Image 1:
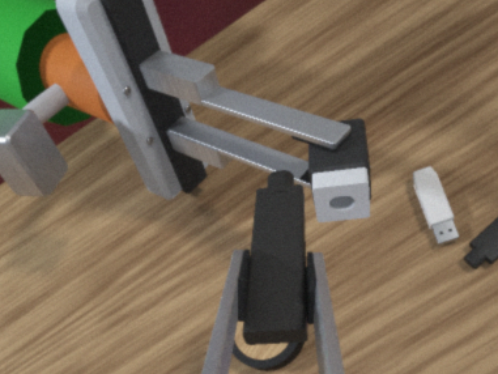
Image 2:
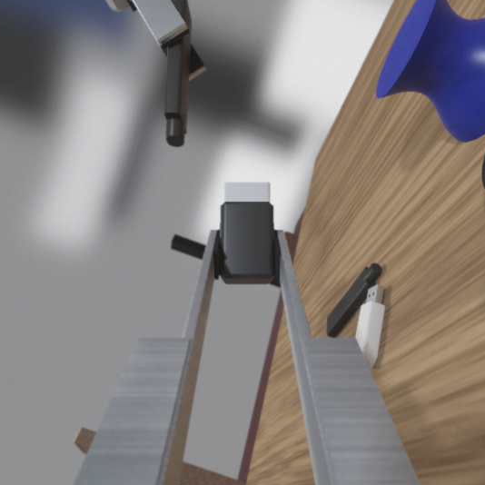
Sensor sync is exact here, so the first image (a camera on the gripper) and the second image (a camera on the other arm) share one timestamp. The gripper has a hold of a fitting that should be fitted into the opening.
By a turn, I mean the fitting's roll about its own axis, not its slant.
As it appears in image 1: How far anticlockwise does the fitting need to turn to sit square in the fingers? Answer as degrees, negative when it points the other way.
-10.4
